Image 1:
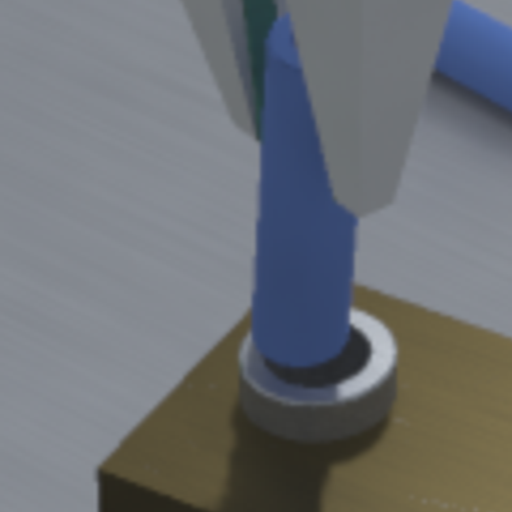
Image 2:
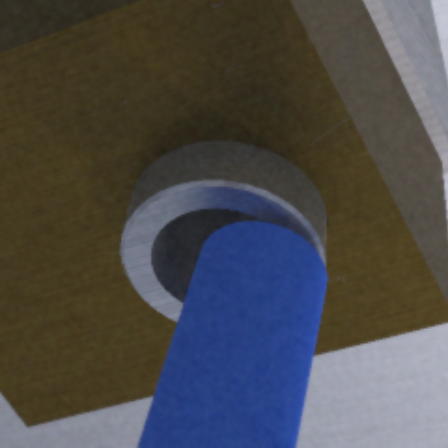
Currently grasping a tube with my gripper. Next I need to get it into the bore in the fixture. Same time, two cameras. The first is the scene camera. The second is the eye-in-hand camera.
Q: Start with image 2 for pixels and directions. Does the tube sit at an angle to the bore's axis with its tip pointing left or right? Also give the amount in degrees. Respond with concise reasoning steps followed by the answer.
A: Tip at x=262, y=271
20 mm back along its center line: x=218, y=442
If it were straight, that would be at x=246, y=446
The difference has a component of 27.6 px left
At about 12.49 px/mm, that's 27.6 / 12.49 = 2.2 mm
Its back end leans asin(2.2 / 20) = 6° that way, so its tip points right
Answer: Right, 6°
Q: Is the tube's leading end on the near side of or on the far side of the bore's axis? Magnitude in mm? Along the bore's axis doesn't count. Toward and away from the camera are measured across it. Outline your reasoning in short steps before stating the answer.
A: Image 2: tip at x=262, y=271, bore at x=221, y=263
Image 1: tip at x=299, y=331, bore at x=317, y=352
Let g be the gap along the axis, d the offset away from image 2's camera, and s the offset to the right in image 2
s ≈ 3.9 mm
In image 2 it looks 0.2 mm out along the axis: 0.69 g + 0.72 d - 0.02 s = 0.2
In image 1 it looks -2.2 mm across the axis (right is positive): 0.89 d - 0.46 s = -2.2
Solving: g = 0.9 mm, d = -0.5 mm
Answer: Near side, 0.5 mm
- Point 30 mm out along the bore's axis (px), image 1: x=316, y=163
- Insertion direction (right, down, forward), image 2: [0.13, -0.52, 0.84]
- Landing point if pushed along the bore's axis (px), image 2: x=263, y=265
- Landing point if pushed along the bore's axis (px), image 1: x=299, y=336
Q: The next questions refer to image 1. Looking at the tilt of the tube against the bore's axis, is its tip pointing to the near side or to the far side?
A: Far side
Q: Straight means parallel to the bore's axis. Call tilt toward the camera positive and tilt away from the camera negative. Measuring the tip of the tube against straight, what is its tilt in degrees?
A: -6°
